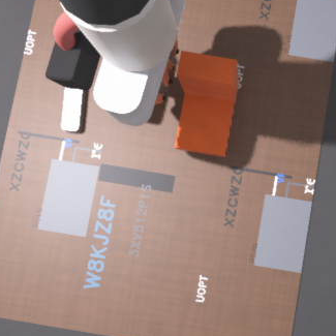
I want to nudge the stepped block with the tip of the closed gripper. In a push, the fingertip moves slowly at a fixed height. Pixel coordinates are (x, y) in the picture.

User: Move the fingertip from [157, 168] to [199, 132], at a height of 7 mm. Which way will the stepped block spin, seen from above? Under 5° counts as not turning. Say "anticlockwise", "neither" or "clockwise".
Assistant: anticlockwise
